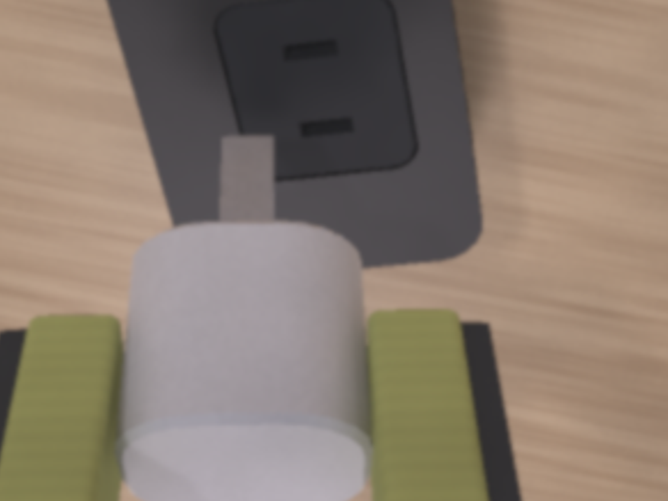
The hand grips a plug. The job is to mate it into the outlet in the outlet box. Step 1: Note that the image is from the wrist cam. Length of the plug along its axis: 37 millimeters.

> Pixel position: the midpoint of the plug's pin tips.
(249, 165)

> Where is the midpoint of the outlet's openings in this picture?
(318, 89)

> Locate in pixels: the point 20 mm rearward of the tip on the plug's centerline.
(247, 315)

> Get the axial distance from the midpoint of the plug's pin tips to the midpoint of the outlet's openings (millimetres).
8.8

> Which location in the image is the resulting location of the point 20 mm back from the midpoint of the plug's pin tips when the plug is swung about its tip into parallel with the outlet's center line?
(234, 284)

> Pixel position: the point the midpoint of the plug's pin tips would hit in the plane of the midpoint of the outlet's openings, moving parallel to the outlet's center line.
(255, 121)

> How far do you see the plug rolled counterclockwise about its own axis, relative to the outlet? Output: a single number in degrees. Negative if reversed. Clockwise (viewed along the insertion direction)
-10

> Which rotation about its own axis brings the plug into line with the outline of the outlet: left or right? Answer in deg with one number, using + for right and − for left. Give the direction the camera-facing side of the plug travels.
-10

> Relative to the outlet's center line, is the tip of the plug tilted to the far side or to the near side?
near side

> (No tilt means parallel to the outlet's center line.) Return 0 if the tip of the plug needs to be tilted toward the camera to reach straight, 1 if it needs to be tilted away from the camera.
1

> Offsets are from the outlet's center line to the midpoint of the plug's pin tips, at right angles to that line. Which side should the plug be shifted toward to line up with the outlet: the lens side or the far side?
the lens side

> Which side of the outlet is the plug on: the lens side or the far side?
the far side

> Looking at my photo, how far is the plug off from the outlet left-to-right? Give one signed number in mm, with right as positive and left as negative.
-8.0 mm
